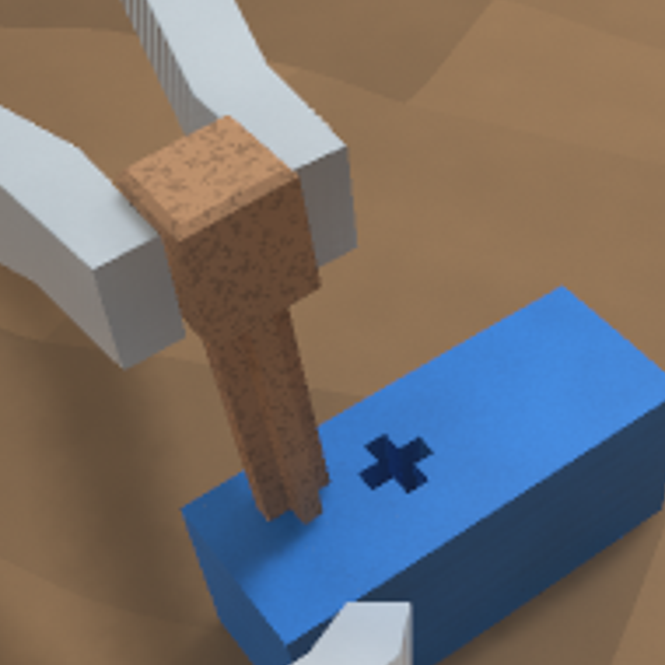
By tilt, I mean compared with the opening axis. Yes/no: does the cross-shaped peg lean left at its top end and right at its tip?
yes

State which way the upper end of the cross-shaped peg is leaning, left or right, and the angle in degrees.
Left, 2 degrees

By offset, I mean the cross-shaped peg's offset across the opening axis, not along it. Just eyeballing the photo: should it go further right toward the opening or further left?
It should go further right.

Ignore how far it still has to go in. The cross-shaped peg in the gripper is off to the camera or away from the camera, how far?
To the camera, 3.9 mm.

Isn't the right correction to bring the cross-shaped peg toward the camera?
No

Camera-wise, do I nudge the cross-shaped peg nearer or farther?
farther
